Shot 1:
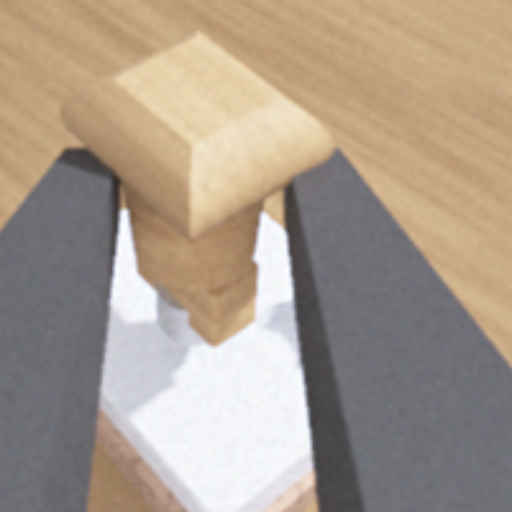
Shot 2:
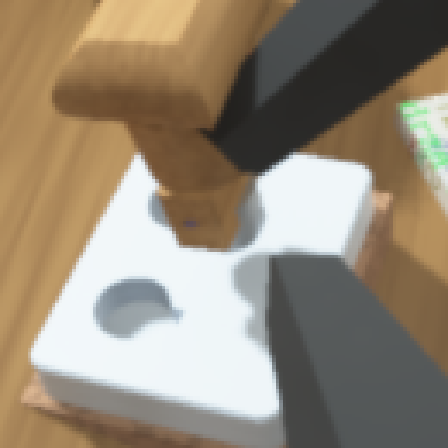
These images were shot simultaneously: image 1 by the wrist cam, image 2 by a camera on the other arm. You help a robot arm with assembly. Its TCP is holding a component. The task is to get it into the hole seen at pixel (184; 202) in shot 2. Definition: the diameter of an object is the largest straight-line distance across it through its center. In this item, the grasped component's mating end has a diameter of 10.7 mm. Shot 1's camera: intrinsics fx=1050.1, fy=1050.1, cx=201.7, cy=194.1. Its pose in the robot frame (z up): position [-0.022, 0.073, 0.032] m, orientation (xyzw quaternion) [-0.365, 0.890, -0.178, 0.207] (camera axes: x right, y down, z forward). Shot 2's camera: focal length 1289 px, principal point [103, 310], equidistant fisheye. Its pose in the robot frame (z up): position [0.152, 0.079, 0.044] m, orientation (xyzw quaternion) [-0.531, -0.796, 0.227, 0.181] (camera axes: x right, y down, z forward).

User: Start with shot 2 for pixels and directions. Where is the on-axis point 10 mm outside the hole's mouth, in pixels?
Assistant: [174, 155]

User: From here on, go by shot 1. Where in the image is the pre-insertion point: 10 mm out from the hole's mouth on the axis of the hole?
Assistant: [295, 295]

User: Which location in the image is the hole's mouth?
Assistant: [293, 333]

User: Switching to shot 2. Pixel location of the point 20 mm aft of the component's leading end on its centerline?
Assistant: [196, 128]

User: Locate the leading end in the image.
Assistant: [231, 228]

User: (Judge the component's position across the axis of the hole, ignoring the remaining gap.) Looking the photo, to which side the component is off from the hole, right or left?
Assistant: Right

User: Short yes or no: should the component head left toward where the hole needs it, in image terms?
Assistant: Yes

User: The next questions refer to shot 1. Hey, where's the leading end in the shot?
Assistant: [194, 319]

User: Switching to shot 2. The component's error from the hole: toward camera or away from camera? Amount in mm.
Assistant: Toward camera, 12.4 mm.

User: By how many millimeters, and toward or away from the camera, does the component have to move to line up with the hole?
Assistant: 12.4 mm away from the camera.

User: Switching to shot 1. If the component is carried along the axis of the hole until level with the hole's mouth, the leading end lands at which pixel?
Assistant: [196, 341]

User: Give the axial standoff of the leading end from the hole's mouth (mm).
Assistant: 5.7

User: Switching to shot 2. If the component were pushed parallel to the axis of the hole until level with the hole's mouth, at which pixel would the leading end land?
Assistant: [236, 255]

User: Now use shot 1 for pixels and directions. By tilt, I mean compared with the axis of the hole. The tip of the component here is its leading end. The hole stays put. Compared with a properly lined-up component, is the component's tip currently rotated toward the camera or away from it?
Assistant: The tip is rotated 6° toward the camera.

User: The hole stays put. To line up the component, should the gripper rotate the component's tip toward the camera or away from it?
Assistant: Rotate the tip 6° away from the camera.
